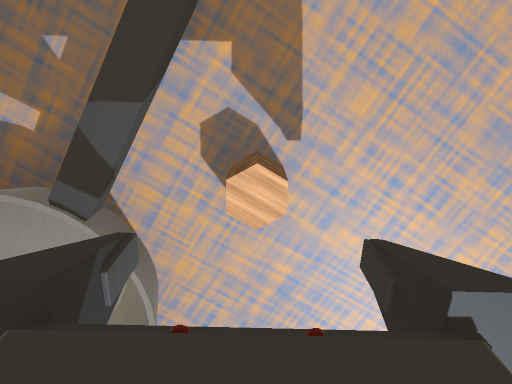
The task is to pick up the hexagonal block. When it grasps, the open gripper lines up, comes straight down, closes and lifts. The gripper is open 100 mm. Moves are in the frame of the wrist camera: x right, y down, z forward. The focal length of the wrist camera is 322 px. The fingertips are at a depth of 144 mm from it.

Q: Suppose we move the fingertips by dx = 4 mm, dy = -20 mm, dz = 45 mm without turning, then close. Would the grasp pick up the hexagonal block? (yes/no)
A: yes

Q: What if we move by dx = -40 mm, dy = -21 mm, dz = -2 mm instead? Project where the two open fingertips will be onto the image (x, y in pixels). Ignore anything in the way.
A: (45, 199) and (272, 206)

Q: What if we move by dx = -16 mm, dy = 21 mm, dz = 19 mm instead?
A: (121, 282) and (318, 287)
